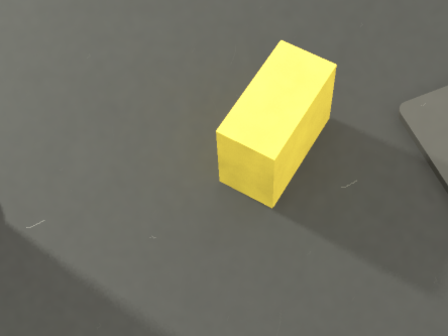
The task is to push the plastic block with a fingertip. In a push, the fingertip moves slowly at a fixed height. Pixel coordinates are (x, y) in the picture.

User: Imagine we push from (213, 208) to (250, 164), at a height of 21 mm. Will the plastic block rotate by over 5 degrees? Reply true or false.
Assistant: false
